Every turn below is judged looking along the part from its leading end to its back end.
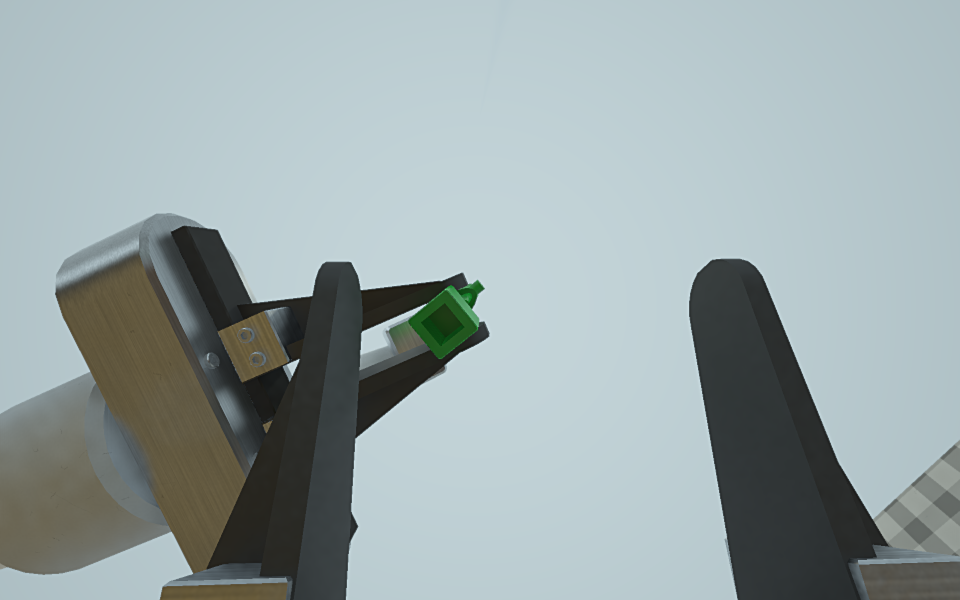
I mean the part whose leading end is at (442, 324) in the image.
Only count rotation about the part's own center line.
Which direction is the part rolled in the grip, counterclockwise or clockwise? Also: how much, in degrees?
Counterclockwise, 16°
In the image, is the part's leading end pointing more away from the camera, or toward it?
Toward
